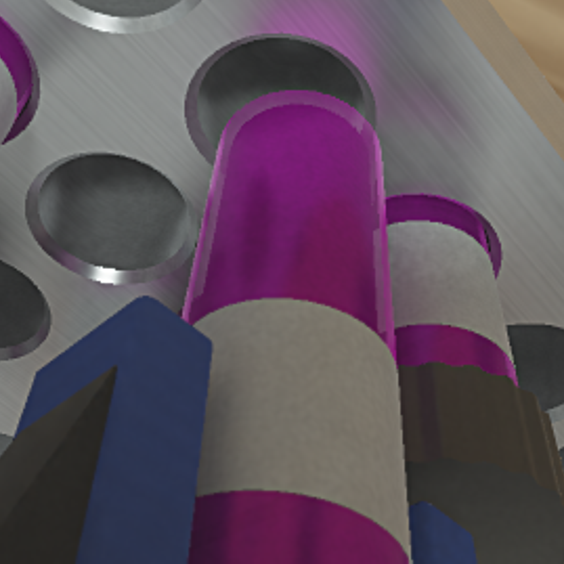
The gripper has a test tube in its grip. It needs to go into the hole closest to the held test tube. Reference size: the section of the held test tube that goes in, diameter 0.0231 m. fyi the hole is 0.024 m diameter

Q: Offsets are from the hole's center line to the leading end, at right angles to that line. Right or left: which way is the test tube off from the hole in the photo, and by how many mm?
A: Right, 3 mm
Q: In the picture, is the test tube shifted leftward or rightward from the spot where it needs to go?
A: It's shifted rightward.
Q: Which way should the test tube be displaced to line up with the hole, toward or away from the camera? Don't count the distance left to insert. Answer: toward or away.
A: toward
